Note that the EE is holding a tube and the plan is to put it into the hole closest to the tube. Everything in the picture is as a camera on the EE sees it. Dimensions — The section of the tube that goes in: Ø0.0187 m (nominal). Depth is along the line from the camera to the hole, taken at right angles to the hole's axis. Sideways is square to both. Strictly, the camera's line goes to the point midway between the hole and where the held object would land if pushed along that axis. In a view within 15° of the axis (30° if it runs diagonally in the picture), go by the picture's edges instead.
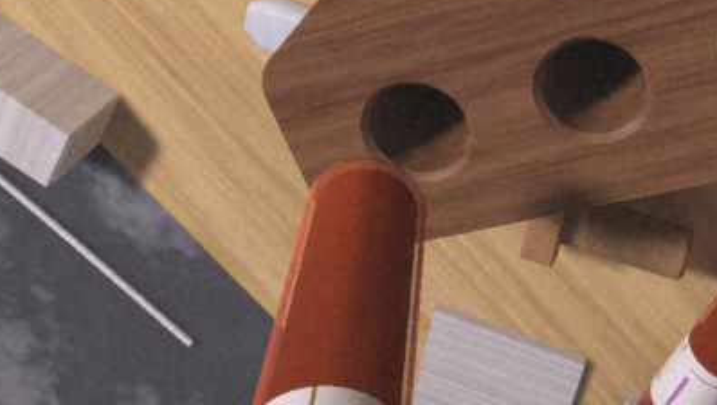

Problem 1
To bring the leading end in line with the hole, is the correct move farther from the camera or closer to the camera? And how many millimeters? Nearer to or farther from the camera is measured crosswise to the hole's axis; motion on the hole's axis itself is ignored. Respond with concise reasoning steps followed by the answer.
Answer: Leading end at [367, 205], hole at [417, 132]
Gap along the axis ≈ 31.2 mm
Pushed straight in, it lands at [415, 106]
Its miss has a component of 22.8 px closer to the camera
Scale that way ≈ 4.5 px/mm
Offset = 22.8 / 4.5 = 5.1 mm
Answer: 5.1 mm farther
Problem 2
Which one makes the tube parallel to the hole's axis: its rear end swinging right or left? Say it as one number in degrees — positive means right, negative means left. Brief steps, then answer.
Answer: Leading end at [367, 205]
30 mm back along its center line: [345, 340]
If it were straight, that would be at [302, 341]
The difference has a component of 38.2 px right
At about 7.7 px/mm, that's 38.2 / 7.7 = 5.0 mm
Its rear end leans asin(5.0 / 30) = 10° that way, so its leading end points left
Answer: -10
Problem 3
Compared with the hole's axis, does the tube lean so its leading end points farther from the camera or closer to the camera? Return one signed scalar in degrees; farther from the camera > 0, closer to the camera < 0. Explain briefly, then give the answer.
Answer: If it were straight, the tube would be seen about 39° from end-on
It's seen about 35° from end-on
Its rear end leans 39 - 35 = 4° closer to the camera, so its leading end points farther from the camera
Answer: 4
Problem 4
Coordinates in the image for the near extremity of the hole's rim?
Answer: [435, 92]
